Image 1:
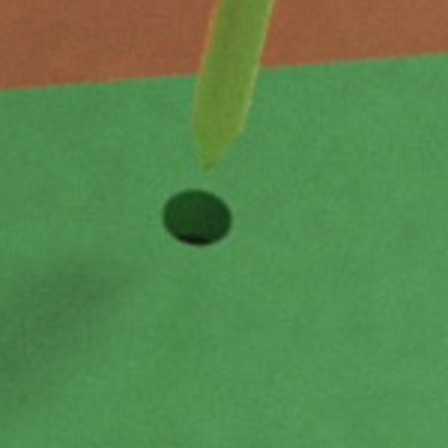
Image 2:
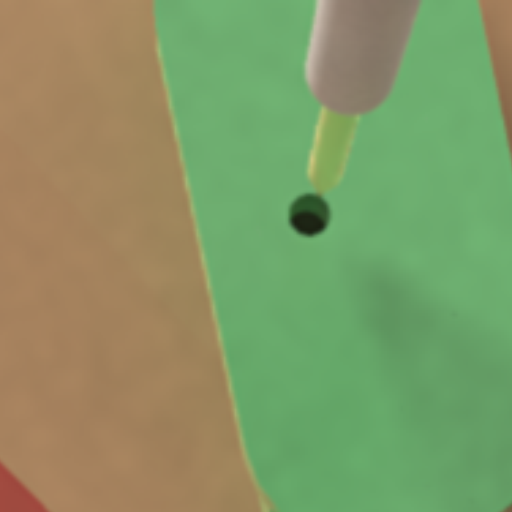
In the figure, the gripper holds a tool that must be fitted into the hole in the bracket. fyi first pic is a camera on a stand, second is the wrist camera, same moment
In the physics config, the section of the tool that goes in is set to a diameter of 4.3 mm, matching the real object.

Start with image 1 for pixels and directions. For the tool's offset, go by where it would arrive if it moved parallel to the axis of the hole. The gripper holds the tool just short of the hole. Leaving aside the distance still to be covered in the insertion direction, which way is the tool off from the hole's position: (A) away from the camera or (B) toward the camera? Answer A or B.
B

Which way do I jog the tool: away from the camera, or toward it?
away

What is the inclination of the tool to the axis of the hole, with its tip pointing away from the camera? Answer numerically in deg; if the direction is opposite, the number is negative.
0.7

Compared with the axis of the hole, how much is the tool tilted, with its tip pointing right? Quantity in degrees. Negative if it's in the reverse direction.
-1.3
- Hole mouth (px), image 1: (197, 217)
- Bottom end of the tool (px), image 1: (206, 167)
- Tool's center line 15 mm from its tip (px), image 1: (232, 51)
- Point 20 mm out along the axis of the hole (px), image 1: (225, 62)
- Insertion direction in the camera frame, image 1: [0.01, 0.63, 0.78]
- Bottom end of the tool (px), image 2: (320, 193)
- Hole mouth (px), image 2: (309, 215)
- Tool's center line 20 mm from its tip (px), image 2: (338, 120)
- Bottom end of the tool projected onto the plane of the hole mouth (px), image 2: (314, 215)
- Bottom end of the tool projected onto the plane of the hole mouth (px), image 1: (195, 224)
